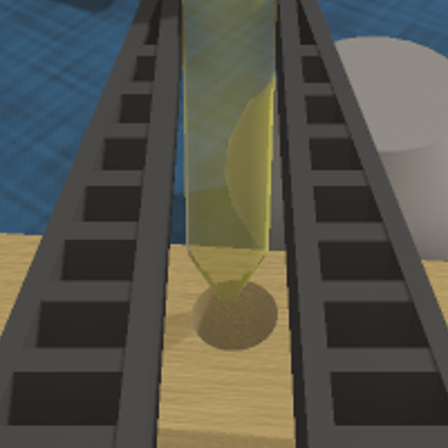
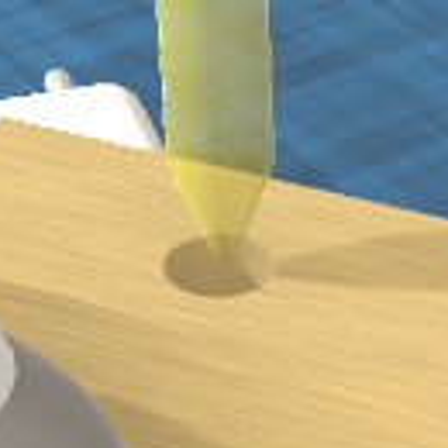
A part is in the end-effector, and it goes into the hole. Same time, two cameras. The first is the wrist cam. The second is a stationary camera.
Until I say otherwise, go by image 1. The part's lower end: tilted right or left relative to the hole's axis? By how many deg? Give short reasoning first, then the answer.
Lower end at (227,294)
50 mm back along its center line: (228,69)
If it were straight, that would be at (213,60)
The difference has a component of 14.4 px right
At about 6.45 px/mm, that's 14.4 / 6.45 = 2.2 mm
Its tail end leans asin(2.2 / 50) = 3° that way, so its lower end points left
Final answer: left, 3°
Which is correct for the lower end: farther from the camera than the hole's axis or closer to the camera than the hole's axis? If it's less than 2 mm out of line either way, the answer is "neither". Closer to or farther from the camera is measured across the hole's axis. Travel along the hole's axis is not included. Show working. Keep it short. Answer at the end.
Image 1: lower end at (227,294), hole at (234,314)
Image 2: lower end at (225,248), hole at (219,265)
Let g be the gap along the axis, d the offset away from image 1's camera, and s the offset to the right in image 1
s ≈ -1.1 mm
In image 1 it looks 3.2 mm out along the axis: 0.66 g + 0.75 d = 3.2
In image 2 it looks 2.3 mm out along the axis: 0.84 g - 0.52 d + 0.15 s = 2.3
Solving: g = 3.6 mm, d = 1.1 mm
Final answer: neither
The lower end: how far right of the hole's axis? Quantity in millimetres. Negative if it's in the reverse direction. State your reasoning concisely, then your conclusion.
Lower end at (227,294), hole at (234,314)
Gap along the axis ≈ 3.6 mm
Pushed straight in, it lands at (228,309)
Its miss has a component of 6.4 px left
Scale that way ≈ 5.66 px/mm
Offset = 6.4 / 5.66 = 1.1 mm
Final answer: -1.1
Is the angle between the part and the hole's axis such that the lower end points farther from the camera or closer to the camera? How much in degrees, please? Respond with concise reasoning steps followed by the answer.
Lower end at (227,294)
50 mm back along its center line: (228,69)
If it were straight, that would be at (213,60)
The difference has a component of 9.4 px closer to the camera
At about 3.91 px/mm, that's 9.4 / 3.91 = 2.4 mm
Its tail end leans asin(2.4 / 50) = 3° that way, so its lower end points farther from the camera
Final answer: farther, 3°
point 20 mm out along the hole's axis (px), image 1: (230,228)
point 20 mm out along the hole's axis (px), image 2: (217,134)
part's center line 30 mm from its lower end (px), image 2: (214,39)
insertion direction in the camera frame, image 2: [0.02, 0.73, 0.69]
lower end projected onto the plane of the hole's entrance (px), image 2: (225,271)
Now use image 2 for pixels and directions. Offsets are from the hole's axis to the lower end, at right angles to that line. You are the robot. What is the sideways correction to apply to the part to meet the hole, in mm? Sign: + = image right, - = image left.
-0.8 mm
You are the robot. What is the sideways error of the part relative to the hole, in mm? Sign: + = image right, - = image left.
+0.8 mm
